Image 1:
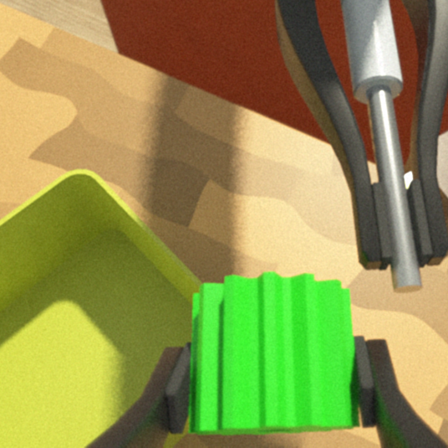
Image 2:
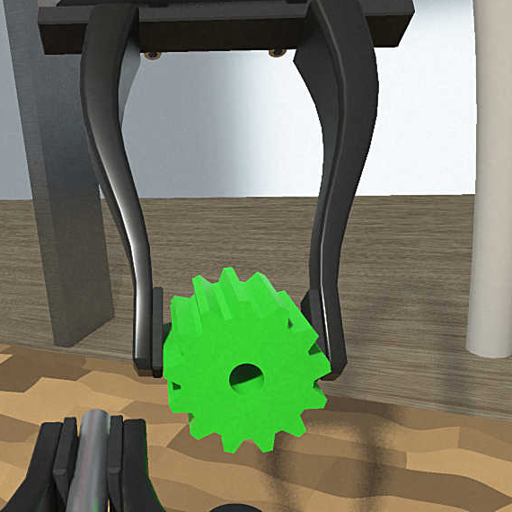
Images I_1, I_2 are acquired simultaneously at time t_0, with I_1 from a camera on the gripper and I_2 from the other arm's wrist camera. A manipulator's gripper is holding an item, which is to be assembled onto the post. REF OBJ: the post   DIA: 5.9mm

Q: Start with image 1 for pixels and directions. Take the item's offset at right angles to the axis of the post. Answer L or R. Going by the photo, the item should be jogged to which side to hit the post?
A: R
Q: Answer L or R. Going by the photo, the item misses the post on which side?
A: L
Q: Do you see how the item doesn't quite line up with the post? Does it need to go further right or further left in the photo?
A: It needs to go further right.
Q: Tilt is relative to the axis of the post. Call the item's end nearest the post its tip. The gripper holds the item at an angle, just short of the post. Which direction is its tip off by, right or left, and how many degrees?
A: Right, 2 degrees
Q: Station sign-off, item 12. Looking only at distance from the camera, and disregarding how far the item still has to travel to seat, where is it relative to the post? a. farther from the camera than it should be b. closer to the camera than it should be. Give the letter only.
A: b
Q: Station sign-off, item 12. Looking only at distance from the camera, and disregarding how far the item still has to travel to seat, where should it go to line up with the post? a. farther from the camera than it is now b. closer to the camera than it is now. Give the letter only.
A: a
